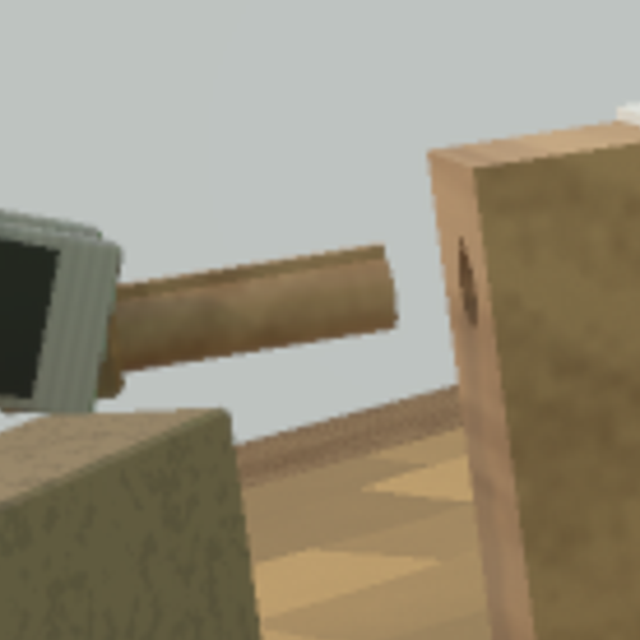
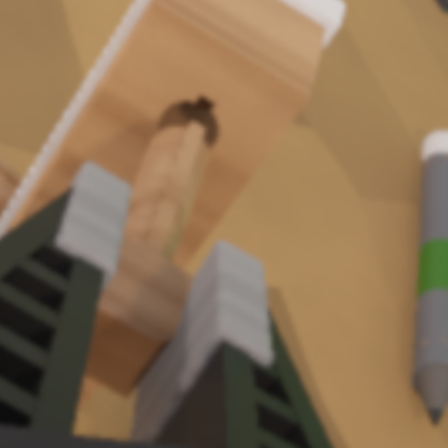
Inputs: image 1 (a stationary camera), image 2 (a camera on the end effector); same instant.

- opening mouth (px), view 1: [468, 288]
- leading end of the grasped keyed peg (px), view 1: [389, 292]
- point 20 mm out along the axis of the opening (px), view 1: [286, 317]
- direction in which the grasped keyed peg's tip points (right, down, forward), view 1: [0.97, -0.15, 0.19]
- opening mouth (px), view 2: [188, 128]
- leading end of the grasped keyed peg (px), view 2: [179, 153]
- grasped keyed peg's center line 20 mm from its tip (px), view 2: [148, 233]
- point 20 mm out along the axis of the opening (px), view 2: [160, 203]
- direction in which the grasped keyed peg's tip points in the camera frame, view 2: [0.17, -0.44, 0.88]
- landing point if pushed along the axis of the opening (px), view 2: [190, 122]
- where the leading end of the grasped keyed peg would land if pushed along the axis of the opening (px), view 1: [466, 280]

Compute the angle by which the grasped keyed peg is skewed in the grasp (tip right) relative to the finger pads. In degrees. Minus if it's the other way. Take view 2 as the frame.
0.0

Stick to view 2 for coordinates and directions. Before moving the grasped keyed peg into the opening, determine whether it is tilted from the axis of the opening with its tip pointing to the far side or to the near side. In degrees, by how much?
0.0°

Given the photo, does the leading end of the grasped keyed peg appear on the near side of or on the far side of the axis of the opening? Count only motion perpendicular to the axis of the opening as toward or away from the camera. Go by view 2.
near side

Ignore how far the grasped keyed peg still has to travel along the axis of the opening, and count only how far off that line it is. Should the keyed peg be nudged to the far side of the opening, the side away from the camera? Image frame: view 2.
Yes
